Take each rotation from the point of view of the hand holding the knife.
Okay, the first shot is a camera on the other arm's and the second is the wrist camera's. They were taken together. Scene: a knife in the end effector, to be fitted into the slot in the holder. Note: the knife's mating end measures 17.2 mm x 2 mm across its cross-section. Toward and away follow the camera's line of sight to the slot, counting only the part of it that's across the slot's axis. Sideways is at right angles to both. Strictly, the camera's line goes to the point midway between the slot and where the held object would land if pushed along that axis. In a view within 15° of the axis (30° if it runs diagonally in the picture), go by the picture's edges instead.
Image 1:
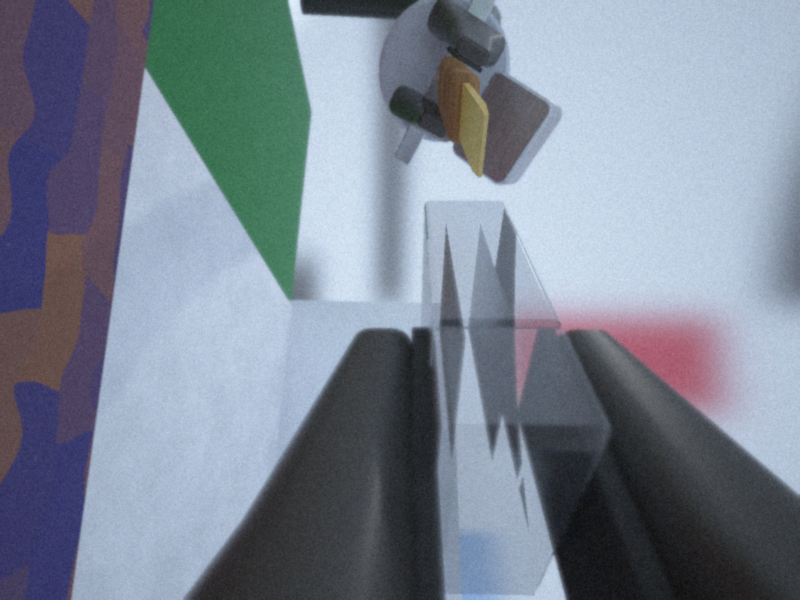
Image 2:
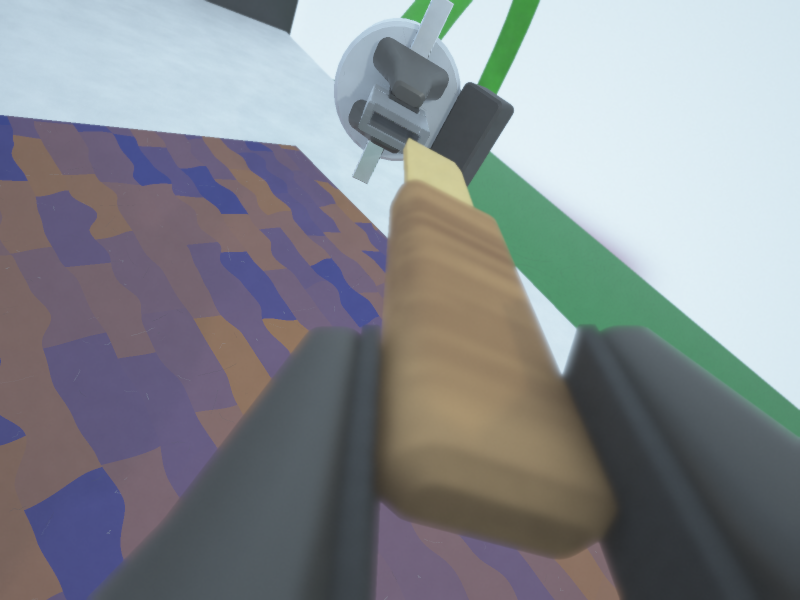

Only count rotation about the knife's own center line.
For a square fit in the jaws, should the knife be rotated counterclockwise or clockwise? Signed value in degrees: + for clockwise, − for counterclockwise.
-28
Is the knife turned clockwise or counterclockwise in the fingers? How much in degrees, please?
28° clockwise
